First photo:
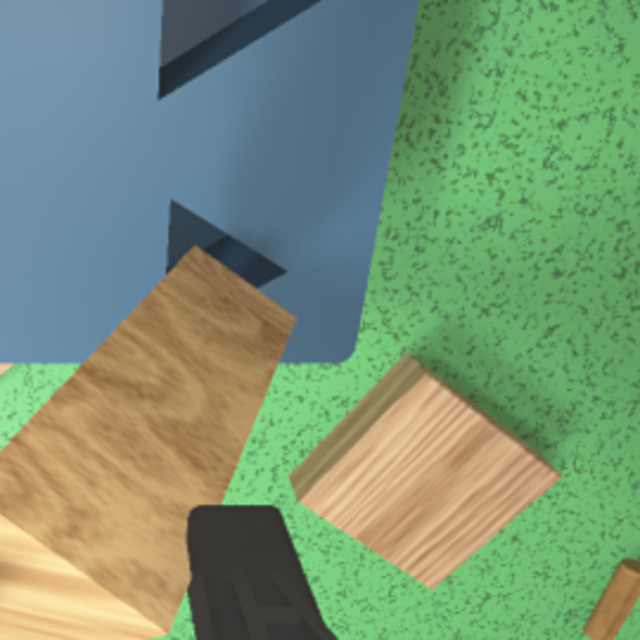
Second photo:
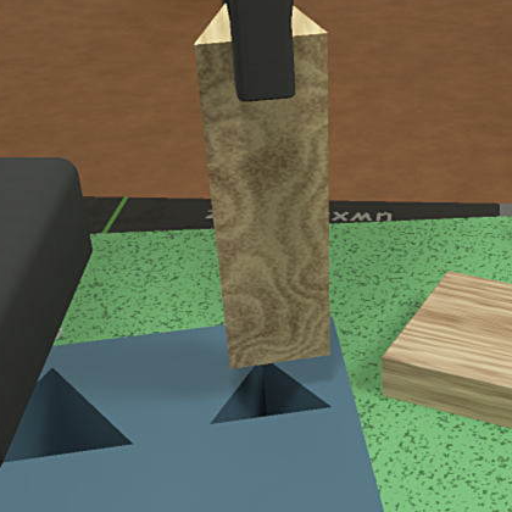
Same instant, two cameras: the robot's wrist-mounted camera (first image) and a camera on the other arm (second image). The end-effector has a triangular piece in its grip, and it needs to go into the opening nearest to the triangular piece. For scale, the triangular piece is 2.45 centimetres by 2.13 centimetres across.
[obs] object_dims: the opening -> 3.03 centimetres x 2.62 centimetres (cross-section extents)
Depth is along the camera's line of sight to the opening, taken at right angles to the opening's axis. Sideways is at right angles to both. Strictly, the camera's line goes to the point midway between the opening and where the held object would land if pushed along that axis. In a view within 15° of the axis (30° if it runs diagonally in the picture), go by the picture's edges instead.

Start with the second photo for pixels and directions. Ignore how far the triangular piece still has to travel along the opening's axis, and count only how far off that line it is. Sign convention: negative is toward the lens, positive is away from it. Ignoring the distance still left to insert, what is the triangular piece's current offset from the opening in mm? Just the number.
2.0
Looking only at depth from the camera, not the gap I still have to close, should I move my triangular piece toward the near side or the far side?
Toward the near side.
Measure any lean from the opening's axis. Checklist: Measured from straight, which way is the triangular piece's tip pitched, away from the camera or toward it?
The tip is pitched 20° away from the camera.
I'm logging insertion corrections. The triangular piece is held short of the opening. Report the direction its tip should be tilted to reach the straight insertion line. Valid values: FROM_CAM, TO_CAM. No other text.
TO_CAM
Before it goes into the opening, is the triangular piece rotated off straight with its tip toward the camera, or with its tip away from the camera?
It's rotated with its tip away from the camera.
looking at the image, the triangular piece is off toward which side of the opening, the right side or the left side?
the right side
